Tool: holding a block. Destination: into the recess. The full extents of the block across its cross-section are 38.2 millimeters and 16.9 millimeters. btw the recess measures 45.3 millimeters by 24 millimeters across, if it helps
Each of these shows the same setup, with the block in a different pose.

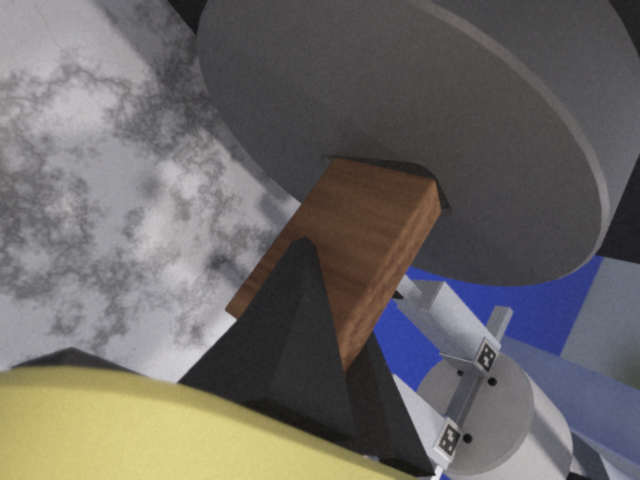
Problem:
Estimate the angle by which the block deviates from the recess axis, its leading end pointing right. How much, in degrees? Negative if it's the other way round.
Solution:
1
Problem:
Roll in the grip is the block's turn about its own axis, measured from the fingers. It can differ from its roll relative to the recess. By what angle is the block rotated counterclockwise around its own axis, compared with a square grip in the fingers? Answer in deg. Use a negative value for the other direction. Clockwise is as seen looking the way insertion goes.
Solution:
-10
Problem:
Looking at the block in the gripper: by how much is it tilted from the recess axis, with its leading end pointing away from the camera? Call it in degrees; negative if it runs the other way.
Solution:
3

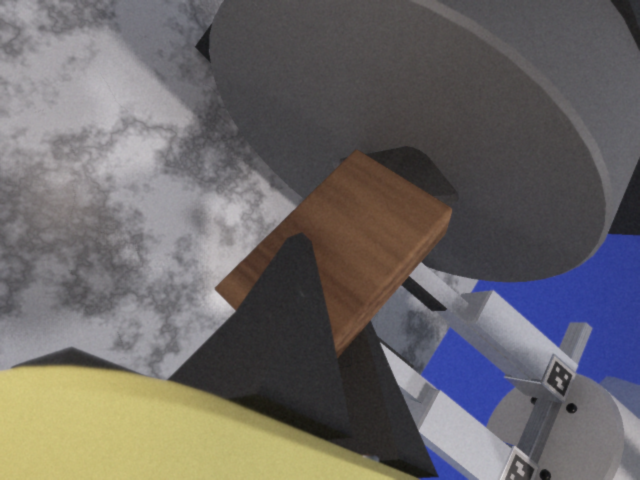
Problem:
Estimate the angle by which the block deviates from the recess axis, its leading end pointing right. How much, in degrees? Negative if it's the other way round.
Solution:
11
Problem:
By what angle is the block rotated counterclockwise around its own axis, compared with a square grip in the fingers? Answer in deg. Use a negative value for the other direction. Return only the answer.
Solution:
-24

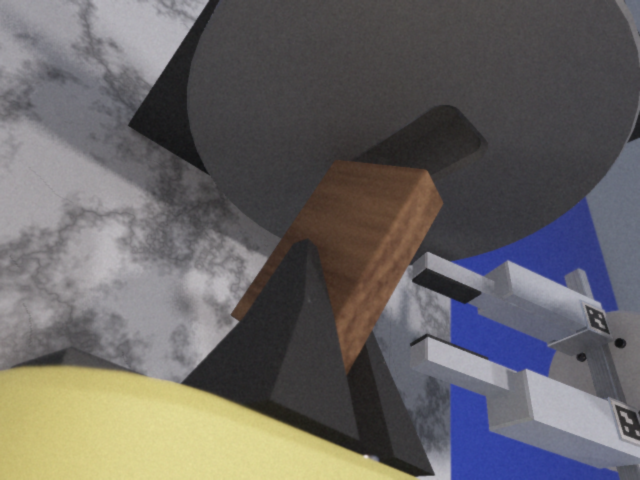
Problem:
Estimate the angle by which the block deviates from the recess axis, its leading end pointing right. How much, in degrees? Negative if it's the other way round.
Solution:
27
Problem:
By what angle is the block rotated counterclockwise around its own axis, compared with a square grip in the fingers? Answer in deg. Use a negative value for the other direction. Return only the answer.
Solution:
0
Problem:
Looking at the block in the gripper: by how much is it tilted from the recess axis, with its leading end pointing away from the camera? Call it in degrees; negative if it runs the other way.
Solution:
-11

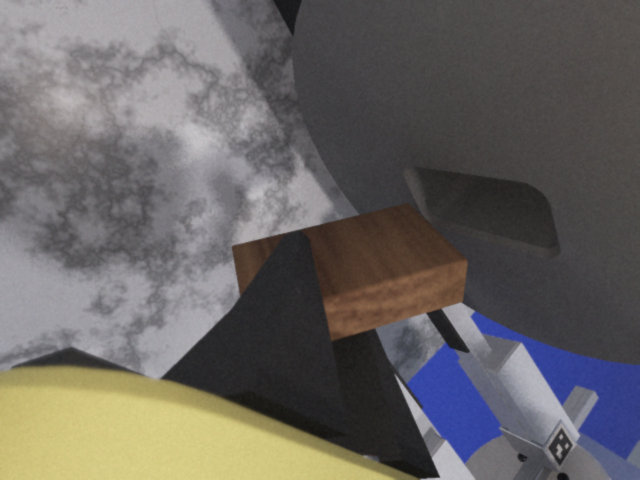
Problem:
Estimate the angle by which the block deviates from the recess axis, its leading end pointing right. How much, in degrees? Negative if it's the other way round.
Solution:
30
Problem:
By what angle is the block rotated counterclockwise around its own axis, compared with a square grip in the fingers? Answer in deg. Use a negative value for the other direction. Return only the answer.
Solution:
9
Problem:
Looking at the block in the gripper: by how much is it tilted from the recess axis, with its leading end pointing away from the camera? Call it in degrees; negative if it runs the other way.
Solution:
5

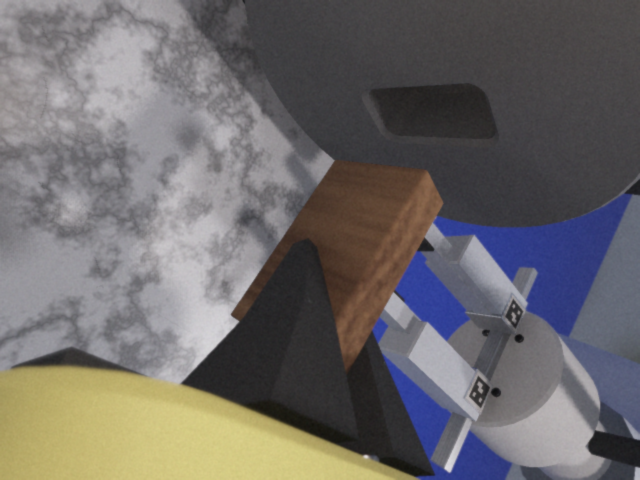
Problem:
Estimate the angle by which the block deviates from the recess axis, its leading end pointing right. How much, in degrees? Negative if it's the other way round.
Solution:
0
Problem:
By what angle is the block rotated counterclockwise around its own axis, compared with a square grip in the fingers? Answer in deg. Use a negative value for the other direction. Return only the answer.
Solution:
0
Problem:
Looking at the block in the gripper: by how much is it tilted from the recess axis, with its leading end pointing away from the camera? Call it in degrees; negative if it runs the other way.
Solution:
0

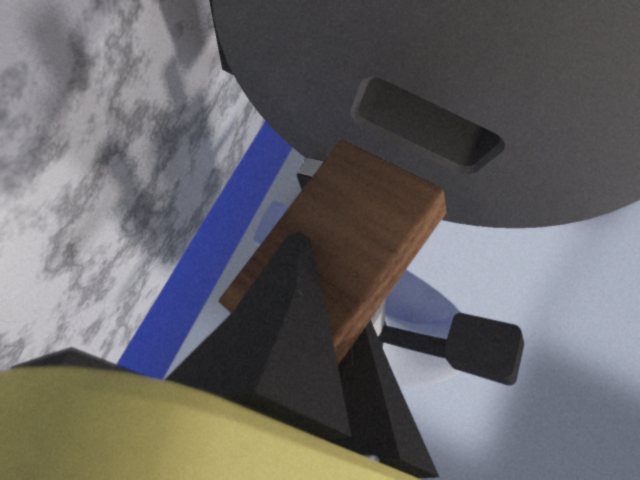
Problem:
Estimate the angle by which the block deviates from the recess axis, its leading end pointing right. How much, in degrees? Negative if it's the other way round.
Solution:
12
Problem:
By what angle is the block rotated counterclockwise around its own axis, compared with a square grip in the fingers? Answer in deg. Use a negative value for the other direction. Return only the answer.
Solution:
-19
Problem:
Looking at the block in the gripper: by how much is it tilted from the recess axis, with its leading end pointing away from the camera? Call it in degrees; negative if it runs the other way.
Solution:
-8

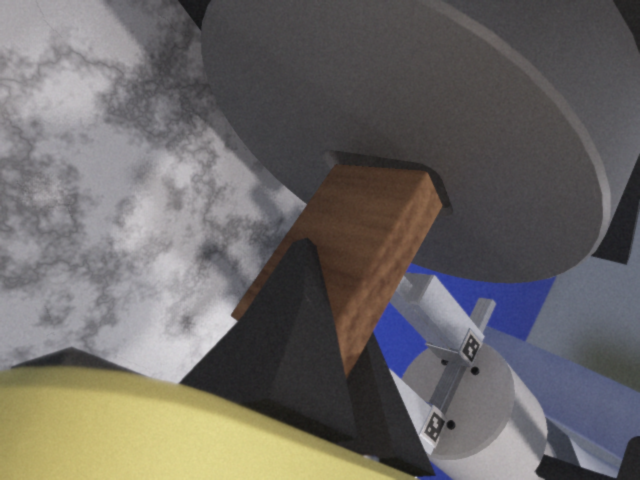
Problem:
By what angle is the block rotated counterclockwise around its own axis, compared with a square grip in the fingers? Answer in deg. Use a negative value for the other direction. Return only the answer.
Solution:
0
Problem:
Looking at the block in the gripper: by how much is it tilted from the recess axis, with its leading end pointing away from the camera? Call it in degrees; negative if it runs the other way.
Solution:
3
